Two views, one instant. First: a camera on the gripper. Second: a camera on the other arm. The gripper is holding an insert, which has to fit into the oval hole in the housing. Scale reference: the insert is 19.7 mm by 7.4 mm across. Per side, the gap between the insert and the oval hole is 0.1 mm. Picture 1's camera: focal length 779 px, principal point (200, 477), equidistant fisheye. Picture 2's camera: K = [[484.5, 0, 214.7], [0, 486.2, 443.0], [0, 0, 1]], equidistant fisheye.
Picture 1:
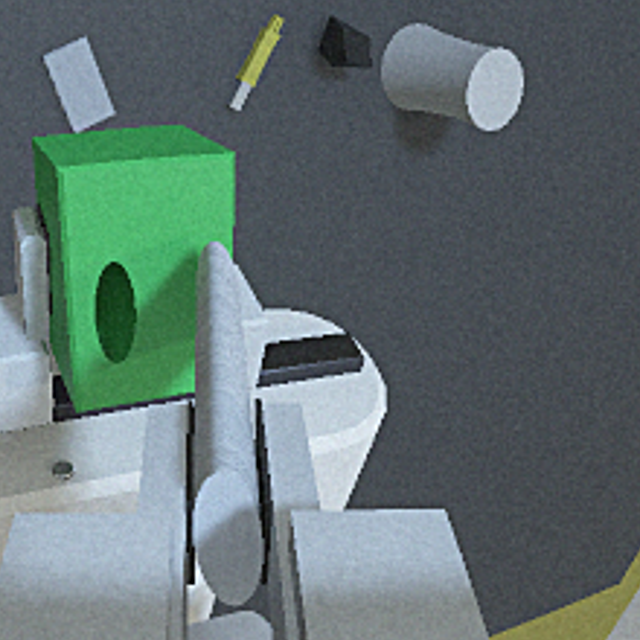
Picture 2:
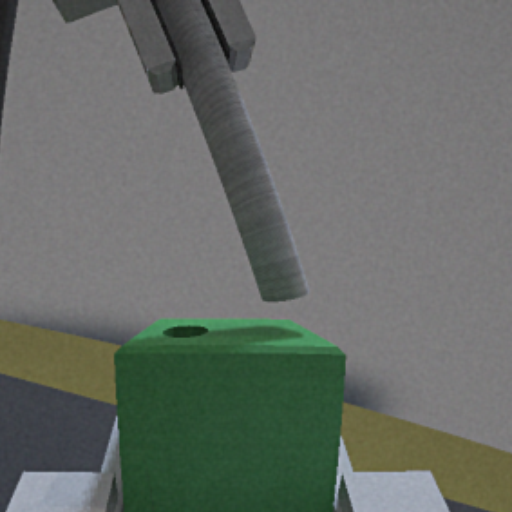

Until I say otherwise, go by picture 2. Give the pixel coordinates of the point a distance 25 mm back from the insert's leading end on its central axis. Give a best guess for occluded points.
(238, 162)

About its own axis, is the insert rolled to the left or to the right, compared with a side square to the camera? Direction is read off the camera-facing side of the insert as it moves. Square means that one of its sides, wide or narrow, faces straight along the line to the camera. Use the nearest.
Right

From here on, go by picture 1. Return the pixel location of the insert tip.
(218, 293)

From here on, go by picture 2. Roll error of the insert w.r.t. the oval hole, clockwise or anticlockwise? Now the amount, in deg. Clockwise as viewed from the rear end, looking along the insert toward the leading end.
Anticlockwise, 7°

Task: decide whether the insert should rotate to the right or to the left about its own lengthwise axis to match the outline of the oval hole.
Left

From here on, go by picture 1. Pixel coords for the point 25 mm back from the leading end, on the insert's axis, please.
(221, 363)

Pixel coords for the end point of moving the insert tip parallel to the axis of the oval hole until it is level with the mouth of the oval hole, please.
(206, 281)

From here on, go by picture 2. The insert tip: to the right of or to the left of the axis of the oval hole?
Right

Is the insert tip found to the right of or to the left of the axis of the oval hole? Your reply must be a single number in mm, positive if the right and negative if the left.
17.0

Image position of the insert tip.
(284, 295)

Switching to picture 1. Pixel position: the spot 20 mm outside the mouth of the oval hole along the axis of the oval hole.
(145, 362)

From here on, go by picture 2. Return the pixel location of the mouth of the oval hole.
(186, 330)

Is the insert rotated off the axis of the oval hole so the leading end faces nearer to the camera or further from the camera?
Further

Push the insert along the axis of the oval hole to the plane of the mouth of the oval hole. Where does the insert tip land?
(283, 329)

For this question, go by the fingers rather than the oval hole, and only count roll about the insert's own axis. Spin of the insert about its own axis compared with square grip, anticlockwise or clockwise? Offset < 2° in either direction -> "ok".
Anticlockwise

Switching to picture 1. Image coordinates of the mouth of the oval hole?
(115, 314)

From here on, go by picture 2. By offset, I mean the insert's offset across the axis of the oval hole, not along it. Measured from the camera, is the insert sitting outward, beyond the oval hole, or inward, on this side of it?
Outward

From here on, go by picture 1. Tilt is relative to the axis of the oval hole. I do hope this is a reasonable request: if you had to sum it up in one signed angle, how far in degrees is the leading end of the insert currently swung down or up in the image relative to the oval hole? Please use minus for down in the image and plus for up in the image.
+2°

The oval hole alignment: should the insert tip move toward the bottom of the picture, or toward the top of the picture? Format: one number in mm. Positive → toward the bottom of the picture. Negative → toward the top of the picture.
4.0

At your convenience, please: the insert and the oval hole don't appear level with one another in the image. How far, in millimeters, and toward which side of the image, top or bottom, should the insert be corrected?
Toward the bottom, 4.0 mm
